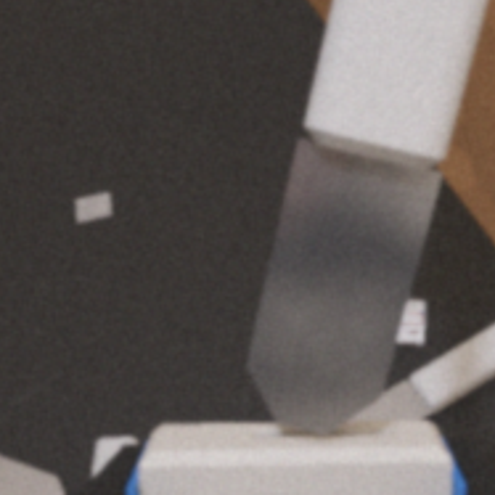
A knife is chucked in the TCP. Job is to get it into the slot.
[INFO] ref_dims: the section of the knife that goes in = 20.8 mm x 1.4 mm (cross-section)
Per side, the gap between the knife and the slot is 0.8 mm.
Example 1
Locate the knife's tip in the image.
[301, 429]
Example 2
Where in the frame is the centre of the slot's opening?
[323, 432]
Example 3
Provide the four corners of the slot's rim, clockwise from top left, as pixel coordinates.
[253, 430], [392, 428], [395, 434], [252, 437]
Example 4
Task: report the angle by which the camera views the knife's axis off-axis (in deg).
69
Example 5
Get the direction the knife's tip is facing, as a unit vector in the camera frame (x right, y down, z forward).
[-0.23, 0.94, 0.24]
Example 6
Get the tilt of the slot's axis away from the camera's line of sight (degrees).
70
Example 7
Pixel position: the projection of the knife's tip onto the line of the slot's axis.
[323, 417]
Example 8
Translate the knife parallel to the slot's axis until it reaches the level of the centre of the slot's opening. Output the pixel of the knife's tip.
[301, 444]
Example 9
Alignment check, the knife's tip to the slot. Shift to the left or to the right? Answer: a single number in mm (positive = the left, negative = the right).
-3
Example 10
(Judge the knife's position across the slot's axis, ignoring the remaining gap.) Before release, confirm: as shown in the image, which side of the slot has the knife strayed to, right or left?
Left
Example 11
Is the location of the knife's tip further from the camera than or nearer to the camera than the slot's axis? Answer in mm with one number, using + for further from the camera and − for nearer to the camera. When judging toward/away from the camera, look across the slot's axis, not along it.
-5
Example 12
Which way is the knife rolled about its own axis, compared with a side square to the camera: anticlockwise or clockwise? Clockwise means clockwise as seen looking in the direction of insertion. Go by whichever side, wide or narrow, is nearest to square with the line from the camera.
anticlockwise
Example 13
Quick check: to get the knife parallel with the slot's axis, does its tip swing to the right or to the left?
right
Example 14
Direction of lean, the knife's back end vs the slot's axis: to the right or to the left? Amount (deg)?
14 degrees right
